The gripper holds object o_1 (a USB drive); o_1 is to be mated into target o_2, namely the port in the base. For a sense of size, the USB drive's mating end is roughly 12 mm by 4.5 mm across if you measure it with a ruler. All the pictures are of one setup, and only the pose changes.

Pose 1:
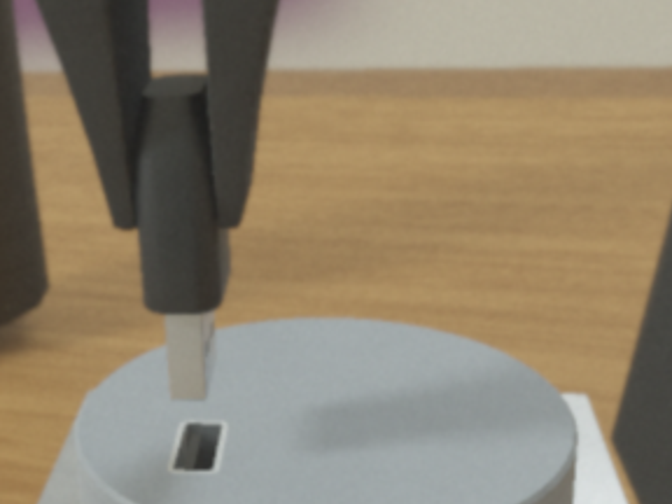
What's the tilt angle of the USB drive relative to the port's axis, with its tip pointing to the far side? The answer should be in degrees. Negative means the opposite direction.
0
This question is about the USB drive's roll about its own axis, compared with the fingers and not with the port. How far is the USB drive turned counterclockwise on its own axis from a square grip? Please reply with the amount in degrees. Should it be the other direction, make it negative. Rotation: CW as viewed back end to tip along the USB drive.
0
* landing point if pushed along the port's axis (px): (198, 446)
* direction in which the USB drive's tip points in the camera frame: [0.09, 0.92, 0.37]

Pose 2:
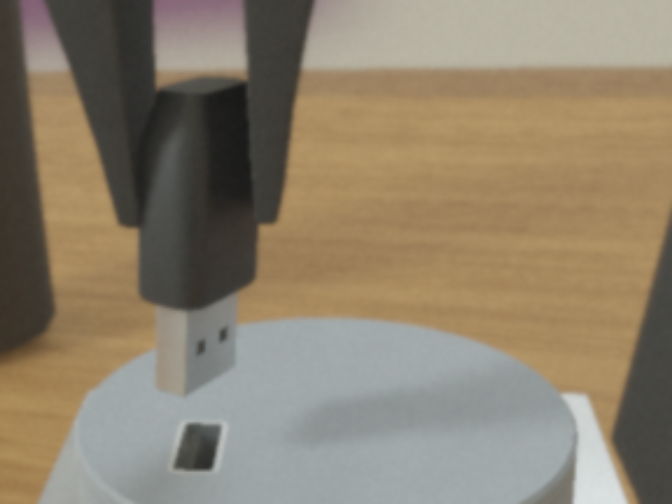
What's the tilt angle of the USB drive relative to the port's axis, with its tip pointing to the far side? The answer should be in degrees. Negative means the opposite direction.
-2
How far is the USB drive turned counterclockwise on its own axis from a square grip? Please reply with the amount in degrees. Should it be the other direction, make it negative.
-26
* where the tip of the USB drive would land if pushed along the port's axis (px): (199, 440)
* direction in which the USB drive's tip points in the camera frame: [0.01, 0.94, 0.35]

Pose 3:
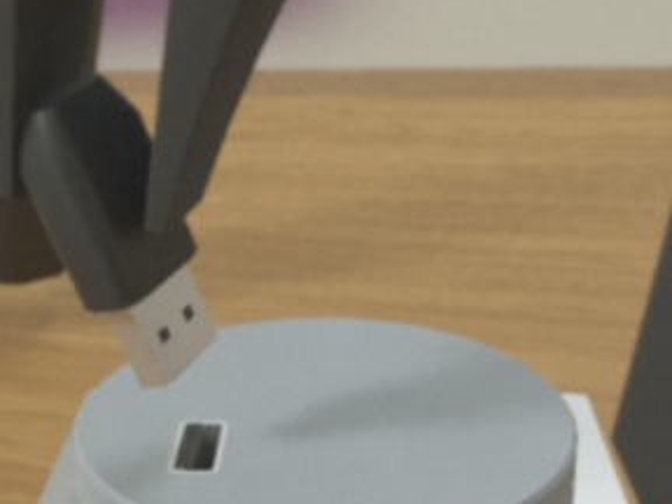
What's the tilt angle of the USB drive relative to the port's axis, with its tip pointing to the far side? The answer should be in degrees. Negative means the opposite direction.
-1
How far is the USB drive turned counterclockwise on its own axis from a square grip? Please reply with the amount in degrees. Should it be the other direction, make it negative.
-18
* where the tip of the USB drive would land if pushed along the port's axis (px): (185, 437)
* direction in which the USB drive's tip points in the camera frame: [0.41, 0.86, 0.30]
